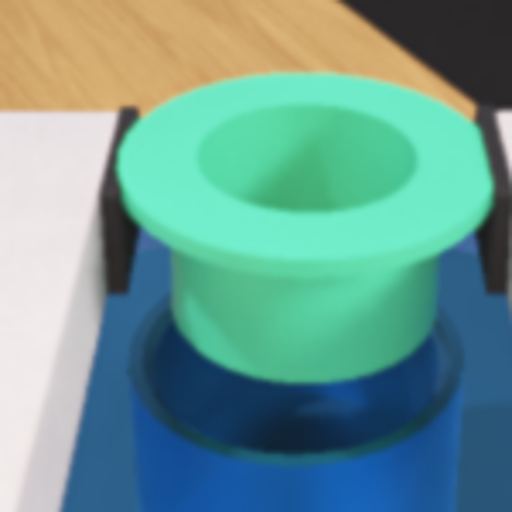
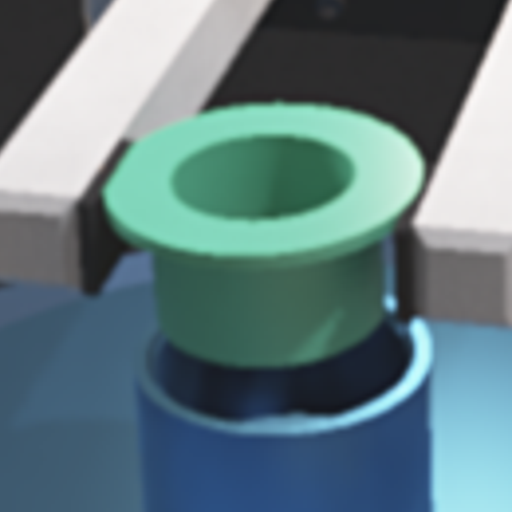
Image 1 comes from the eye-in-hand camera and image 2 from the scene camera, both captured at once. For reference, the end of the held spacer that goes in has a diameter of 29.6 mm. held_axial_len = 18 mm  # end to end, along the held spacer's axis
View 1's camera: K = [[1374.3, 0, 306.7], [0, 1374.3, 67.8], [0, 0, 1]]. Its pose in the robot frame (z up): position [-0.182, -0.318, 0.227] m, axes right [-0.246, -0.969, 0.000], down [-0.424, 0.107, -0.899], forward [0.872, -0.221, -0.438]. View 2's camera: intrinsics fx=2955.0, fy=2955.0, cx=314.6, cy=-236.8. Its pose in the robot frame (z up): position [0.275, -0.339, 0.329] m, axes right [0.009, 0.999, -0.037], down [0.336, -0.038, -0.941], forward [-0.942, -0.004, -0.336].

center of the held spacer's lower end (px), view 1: (304, 298)
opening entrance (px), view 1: (296, 349)
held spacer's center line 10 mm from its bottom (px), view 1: (306, 222)
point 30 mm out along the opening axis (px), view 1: (295, 117)
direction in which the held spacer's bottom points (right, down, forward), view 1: [-0.02, 0.90, 0.44]
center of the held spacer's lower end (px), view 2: (271, 305)
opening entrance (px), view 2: (281, 352)
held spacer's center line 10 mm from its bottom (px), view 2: (267, 236)
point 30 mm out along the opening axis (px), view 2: (271, 142)
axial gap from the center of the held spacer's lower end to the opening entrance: 6.9 mm
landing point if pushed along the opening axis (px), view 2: (273, 352)
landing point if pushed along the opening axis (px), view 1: (304, 348)
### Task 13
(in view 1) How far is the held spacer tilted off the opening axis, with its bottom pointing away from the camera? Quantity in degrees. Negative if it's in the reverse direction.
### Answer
0
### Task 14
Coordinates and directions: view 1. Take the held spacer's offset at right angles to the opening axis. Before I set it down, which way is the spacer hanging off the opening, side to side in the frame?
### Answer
Right
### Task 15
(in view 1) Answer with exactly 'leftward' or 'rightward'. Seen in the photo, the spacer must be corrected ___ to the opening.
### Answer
leftward
